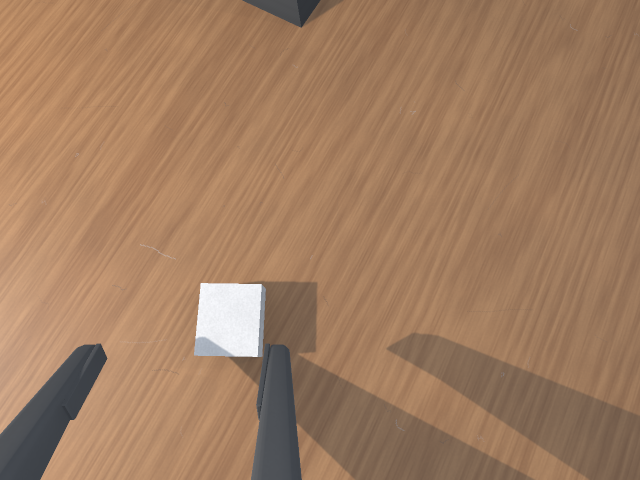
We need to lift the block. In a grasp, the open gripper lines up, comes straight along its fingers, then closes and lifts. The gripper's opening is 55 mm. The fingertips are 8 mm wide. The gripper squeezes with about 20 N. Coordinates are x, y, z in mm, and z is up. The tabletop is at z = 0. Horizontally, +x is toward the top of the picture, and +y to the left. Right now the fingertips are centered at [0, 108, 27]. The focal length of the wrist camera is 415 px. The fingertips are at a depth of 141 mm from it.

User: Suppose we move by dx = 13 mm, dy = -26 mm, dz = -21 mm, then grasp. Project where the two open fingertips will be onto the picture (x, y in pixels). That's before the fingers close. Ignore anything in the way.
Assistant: [201, 318] and [340, 318]

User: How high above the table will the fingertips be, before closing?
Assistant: 6 mm

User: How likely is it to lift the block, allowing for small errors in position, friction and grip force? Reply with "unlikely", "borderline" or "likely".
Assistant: borderline

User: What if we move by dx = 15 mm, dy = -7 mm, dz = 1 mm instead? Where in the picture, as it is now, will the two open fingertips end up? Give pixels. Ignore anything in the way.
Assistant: [127, 304] and [285, 304]

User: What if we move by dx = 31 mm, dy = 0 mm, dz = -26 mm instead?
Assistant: [146, 274] and [277, 273]

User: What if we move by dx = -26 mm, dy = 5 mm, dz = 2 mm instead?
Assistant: [75, 435] and [247, 435]
